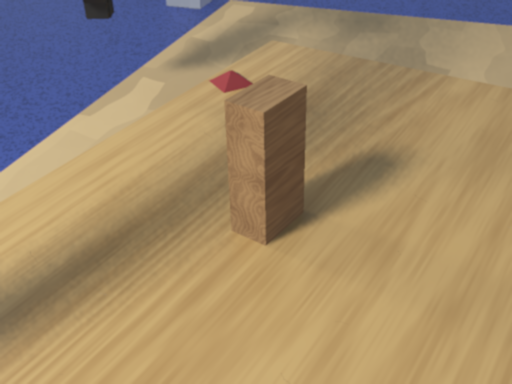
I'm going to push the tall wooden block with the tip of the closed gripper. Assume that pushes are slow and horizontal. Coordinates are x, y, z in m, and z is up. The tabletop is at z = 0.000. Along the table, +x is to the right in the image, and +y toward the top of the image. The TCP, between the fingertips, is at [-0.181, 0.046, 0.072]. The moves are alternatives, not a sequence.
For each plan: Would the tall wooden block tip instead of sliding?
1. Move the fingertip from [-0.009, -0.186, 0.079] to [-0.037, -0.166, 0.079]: Yes.
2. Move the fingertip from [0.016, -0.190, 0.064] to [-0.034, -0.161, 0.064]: Yes.
